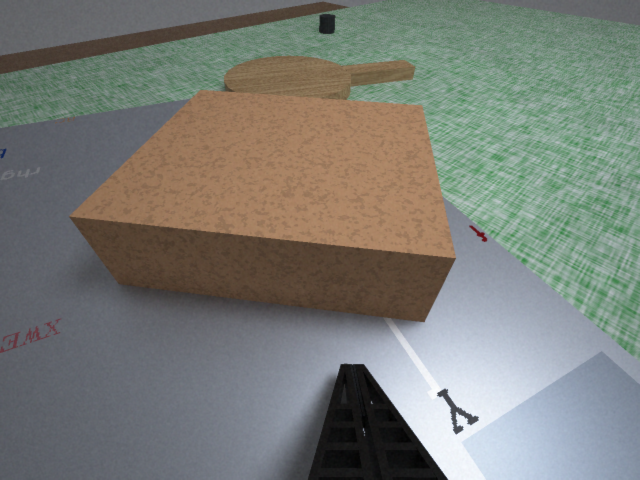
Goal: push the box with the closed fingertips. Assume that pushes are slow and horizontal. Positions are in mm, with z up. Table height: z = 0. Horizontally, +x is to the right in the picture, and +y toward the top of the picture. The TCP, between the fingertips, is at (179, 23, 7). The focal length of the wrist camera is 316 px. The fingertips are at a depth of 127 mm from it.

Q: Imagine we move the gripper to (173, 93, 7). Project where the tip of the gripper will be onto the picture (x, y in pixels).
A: (333, 243)

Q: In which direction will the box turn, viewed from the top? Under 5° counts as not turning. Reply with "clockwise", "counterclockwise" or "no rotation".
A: counterclockwise
